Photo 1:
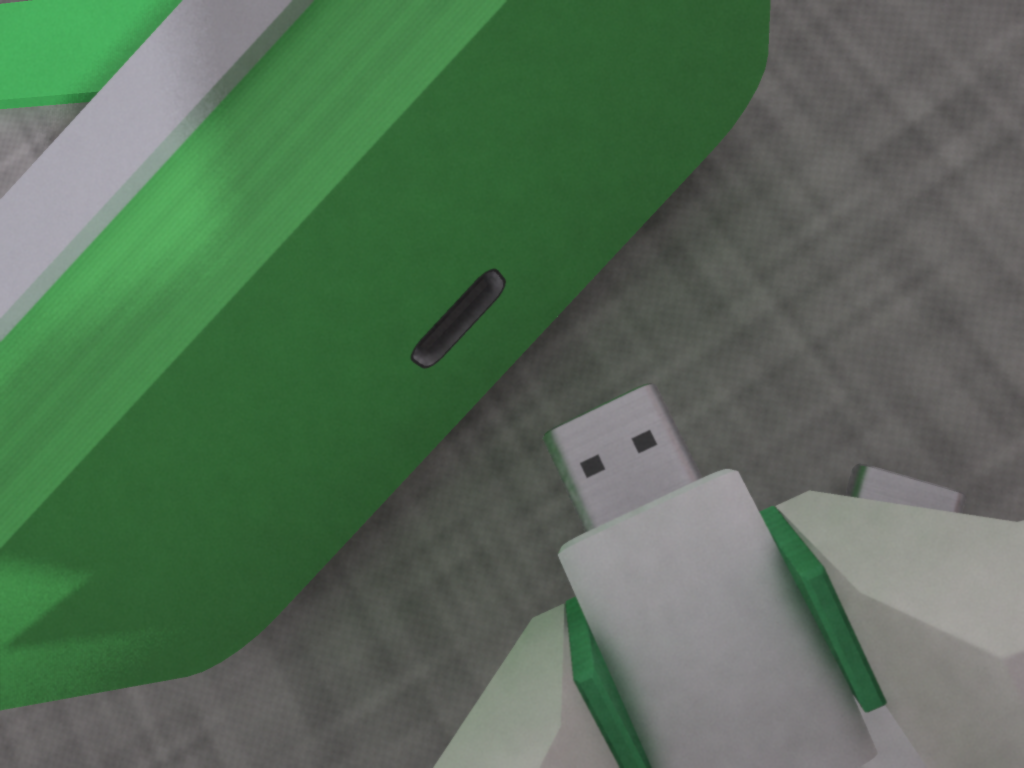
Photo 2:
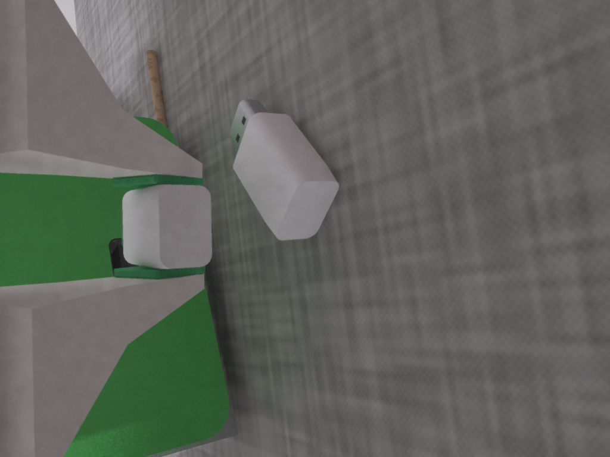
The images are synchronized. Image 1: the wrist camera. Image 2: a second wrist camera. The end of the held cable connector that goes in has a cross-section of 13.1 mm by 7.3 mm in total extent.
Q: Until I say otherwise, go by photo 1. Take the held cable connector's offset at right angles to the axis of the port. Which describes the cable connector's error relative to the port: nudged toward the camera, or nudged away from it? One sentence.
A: It's nudged toward the camera.
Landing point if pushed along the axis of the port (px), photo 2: [117, 250]
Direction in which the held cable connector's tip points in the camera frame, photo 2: [-0.55, 0.00, 0.83]

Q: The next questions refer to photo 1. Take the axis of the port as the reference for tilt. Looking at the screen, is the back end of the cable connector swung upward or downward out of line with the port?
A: downward

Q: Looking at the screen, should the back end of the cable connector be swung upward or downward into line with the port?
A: upward
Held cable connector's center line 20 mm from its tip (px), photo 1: [684, 589]
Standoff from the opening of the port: 20.0 mm
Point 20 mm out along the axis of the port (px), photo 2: [142, 236]
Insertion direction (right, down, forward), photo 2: [-0.51, 0.36, 0.78]
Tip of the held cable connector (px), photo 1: [600, 413]
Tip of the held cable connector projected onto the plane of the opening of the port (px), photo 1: [472, 295]
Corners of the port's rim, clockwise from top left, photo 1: [490, 266], [507, 286], [429, 369], [408, 354]
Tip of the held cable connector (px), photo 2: [134, 227]
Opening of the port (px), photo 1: [459, 319]

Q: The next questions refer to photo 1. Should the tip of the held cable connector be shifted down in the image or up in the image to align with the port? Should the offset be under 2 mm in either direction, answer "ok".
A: Down

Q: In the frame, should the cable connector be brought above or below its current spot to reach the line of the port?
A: Below
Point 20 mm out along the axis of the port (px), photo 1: [583, 436]
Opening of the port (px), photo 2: [124, 259]
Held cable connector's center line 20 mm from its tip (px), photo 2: [157, 226]
